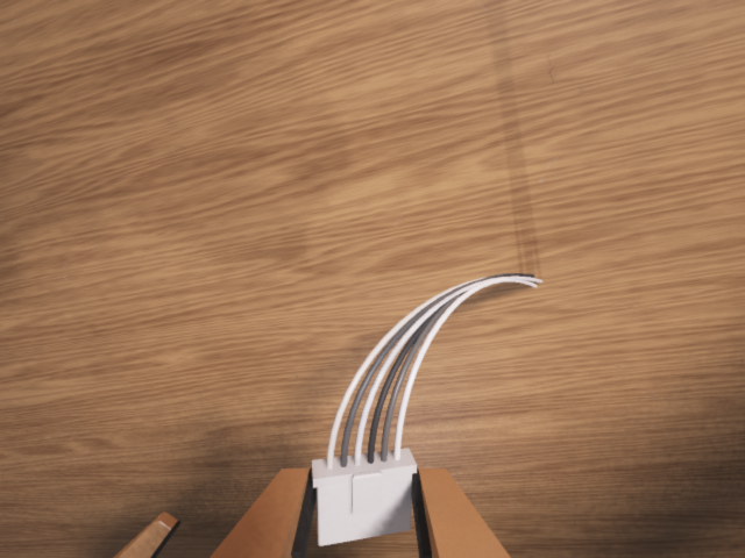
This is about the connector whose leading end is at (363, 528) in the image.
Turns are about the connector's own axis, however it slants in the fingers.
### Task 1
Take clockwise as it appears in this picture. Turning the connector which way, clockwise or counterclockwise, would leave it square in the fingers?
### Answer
clockwise
